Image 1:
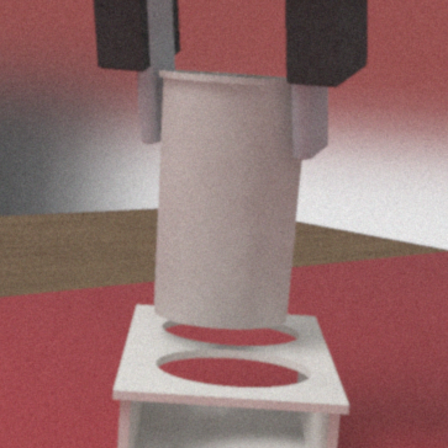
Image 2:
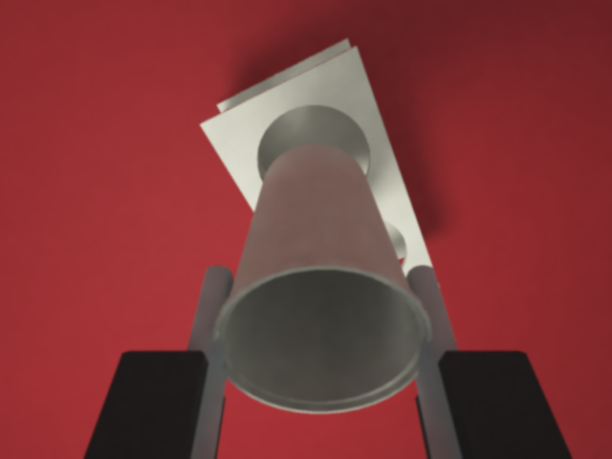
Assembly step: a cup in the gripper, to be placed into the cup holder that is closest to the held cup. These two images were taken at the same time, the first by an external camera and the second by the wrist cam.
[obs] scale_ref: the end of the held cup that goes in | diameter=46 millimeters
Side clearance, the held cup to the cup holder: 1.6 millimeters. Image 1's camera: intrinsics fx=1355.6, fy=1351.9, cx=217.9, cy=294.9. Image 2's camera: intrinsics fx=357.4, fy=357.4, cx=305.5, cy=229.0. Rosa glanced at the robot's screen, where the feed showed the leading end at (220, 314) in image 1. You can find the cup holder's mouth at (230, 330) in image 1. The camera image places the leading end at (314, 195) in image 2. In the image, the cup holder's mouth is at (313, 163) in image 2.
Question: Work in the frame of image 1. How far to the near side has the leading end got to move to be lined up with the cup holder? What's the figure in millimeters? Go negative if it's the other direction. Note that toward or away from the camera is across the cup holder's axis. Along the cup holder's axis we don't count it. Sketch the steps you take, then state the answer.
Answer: Image 1: leading end at (220, 314), cup holder at (230, 330)
Image 2: leading end at (314, 195), cup holder at (313, 163)
Let g be the gap along the axis, d the offset away from image 1's camera, and s the offset to the right in image 1
s ≈ -4.1 mm
In image 1 it looks 5.1 mm out along the axis: 0.98 g + 0.21 d = 5.1
In image 2 it looks 13.6 mm out along the axis: 0.37 g - 0.87 d - 0.32 s = 13.6
Solving: g = 7.5 mm, d = -10.9 mm
So: -10.9
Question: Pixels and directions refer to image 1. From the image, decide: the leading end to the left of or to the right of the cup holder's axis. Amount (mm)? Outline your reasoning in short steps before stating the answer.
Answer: Leading end at (220, 314), cup holder at (230, 330)
Gap along the axis ≈ 7.5 mm
Pushed straight in, it lands at (218, 335)
Its miss has a component of 11.7 px left
Scale that way ≈ 2.85 px/mm
Offset = 11.7 / 2.85 = 4.1 mm
So: Left, 4.1 mm
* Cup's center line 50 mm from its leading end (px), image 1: (230, 170)
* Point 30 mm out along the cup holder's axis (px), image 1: (236, 246)
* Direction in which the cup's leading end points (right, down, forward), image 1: [-0.07, 0.98, 0.19]
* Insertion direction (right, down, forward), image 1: [-0.07, 0.98, 0.19]
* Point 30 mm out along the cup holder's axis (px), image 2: (315, 194)
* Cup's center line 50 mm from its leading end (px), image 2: (318, 267)
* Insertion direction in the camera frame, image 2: [0.00, -0.54, 0.84]
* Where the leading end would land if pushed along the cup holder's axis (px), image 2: (314, 187)
